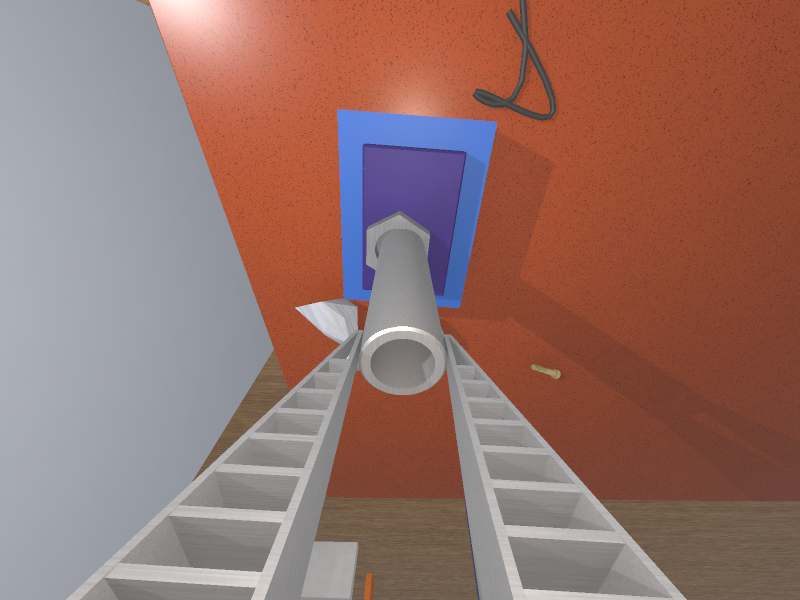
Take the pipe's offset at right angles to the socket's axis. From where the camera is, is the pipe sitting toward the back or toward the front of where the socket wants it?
front
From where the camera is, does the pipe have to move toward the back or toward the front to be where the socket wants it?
back
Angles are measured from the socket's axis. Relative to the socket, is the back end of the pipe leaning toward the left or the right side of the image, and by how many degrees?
Toward the right side, 2 degrees
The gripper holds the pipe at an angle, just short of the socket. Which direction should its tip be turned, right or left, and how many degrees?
Right, 2 degrees
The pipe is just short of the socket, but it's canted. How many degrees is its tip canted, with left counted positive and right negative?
+2°
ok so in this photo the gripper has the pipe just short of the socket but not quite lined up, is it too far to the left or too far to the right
too far to the right
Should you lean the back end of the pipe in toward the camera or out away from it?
away
